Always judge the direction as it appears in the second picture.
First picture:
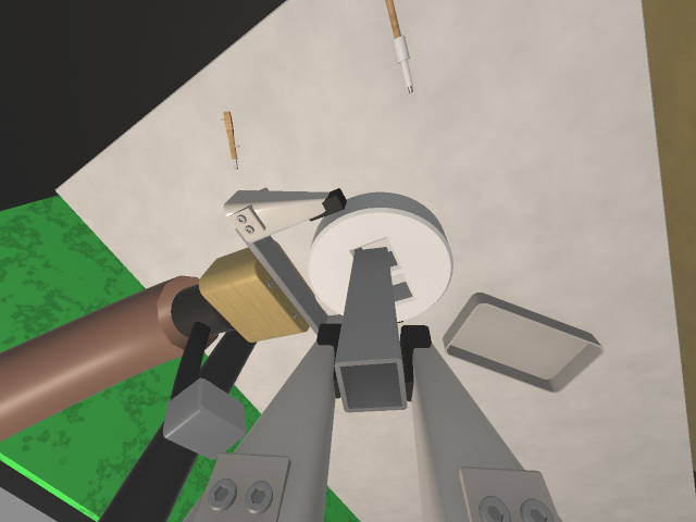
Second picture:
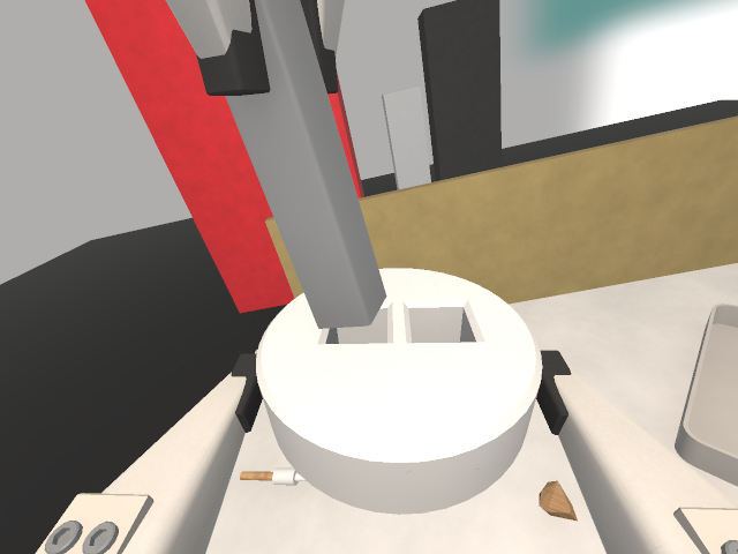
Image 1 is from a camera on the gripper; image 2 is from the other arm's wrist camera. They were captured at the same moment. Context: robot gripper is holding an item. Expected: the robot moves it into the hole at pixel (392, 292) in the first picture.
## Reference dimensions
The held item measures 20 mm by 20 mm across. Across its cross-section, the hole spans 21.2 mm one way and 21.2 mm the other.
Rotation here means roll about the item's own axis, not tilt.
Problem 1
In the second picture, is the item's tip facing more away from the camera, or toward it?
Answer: Away
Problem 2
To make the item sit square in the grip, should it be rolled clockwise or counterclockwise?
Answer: Clockwise
